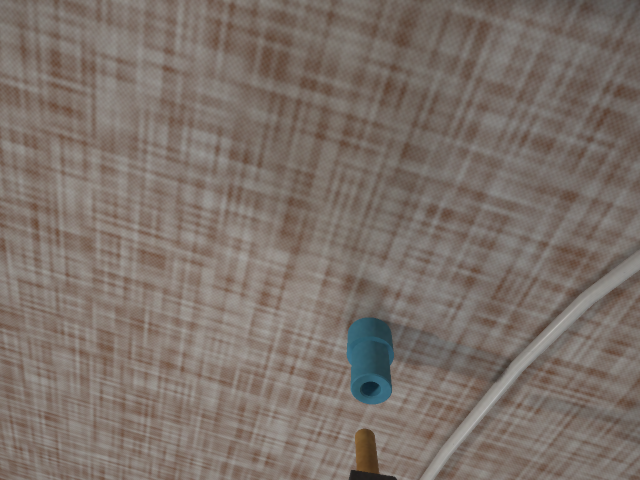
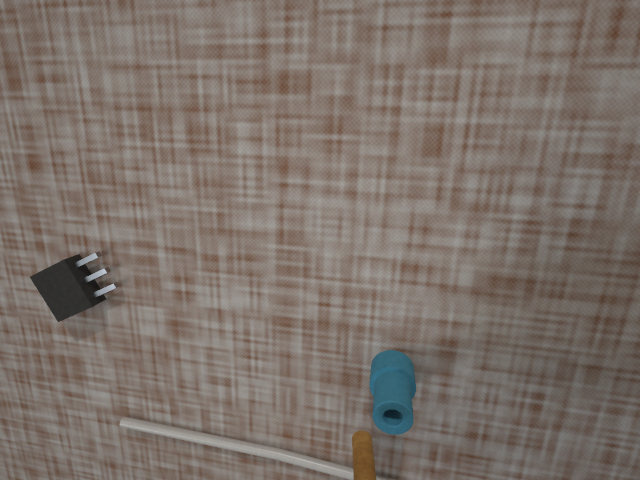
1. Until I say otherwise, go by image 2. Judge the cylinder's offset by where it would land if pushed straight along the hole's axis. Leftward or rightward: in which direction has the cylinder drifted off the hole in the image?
Leftward
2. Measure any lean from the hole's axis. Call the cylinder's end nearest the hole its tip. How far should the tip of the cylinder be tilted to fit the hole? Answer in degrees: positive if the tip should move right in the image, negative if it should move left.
+8°
